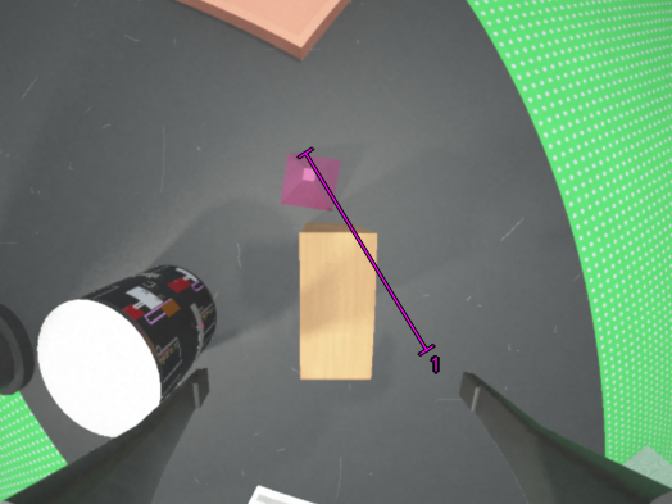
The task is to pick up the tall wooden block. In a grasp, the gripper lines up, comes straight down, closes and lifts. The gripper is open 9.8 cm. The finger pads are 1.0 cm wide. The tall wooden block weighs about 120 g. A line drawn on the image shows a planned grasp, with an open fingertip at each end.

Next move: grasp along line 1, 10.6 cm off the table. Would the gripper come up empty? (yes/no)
yes
